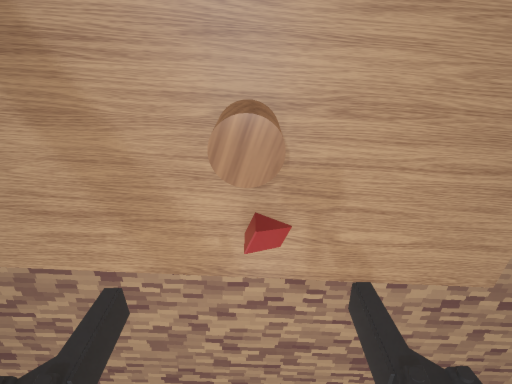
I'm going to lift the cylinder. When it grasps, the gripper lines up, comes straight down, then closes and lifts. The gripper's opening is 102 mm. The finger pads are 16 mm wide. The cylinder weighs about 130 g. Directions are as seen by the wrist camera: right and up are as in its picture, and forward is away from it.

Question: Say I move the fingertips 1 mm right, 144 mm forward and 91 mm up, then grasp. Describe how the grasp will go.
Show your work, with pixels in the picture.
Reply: Open fingertips: [195, 148] and [301, 146]
Their height above the table: 27 mm
Way in: clear.
The fingers overlap it by 38 mm from their tips.
Width at the pads: 64 mm
Once gripped, the pads press on it head-on.
Weight: about 130 g
Center of mass: [247, 141], 8 mm horizontally from the middle of where it's gripped
The pads can hold that.
Answer: It's held firmly, and lifts cleanly.
